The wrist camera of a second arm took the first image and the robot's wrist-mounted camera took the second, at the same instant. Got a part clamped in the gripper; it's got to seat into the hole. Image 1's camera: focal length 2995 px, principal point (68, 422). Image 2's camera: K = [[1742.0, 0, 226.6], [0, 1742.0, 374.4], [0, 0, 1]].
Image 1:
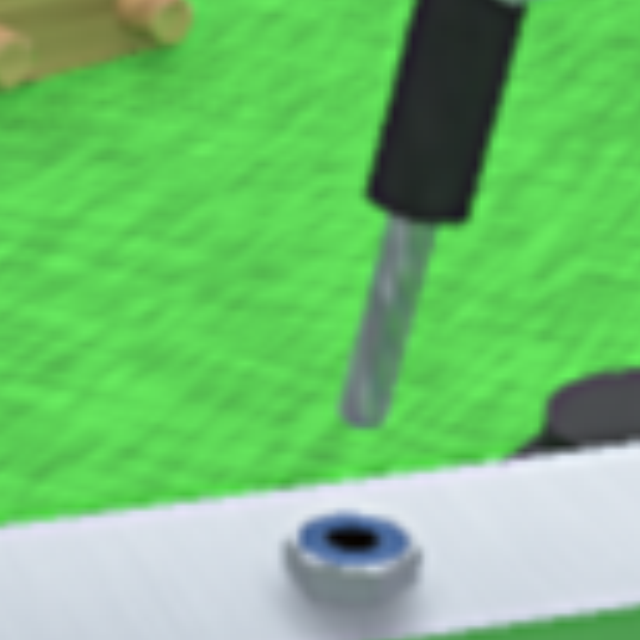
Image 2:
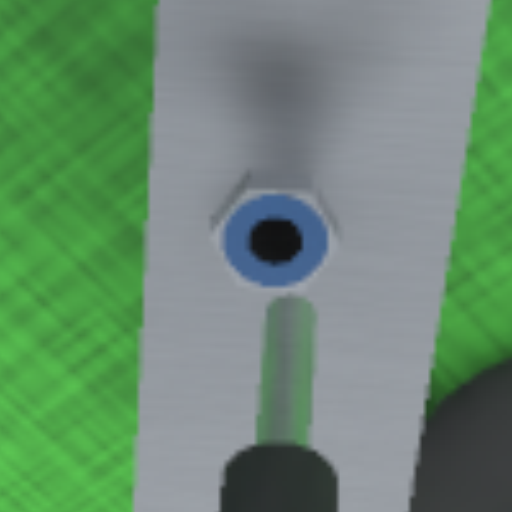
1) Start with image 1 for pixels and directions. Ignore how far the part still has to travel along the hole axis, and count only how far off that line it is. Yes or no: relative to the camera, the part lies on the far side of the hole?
Yes

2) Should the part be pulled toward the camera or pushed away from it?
pulled

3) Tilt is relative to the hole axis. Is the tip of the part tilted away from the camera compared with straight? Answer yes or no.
no

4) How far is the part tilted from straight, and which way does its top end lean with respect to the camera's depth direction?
3.1 degrees, top end away from the camera

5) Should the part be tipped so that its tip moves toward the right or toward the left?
Its tip should move toward the right.

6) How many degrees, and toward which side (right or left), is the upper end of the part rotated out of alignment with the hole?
10.9° to the right
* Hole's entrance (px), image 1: (353, 539)
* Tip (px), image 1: (359, 421)
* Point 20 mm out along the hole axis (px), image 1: (365, 304)
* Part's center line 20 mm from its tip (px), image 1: (423, 181)
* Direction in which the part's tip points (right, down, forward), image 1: [-0.20, 0.90, 0.39]
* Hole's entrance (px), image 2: (275, 241)
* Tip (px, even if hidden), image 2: (291, 309)
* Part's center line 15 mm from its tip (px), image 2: (282, 450)
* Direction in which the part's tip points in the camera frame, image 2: [0.07, -0.71, 0.70]
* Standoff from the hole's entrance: 9 mm
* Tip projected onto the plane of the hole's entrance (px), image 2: (291, 248)
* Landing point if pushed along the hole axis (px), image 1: (353, 530)
